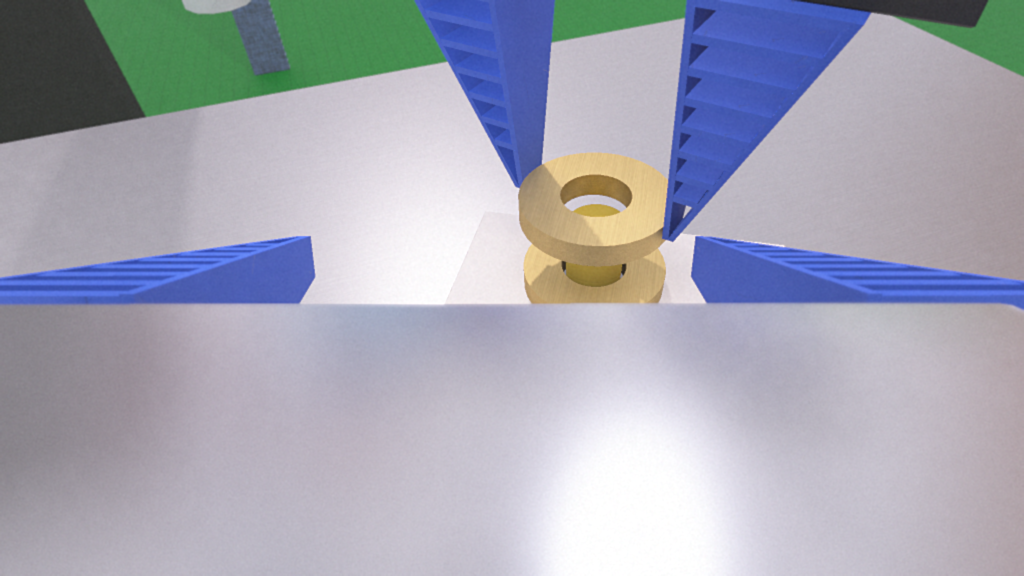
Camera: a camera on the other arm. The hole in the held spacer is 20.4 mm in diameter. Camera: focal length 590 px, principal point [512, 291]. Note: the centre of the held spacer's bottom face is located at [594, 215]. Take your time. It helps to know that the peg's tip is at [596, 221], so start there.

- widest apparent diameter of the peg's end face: 59 px
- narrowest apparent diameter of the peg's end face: 37 px
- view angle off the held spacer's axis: 52°
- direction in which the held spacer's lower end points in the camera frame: [0.04, 0.70, 0.71]
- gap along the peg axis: 1.8 mm
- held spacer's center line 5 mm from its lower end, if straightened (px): [595, 201]
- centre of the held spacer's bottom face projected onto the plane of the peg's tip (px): [594, 220]
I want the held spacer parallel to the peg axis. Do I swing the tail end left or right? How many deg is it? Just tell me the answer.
0°
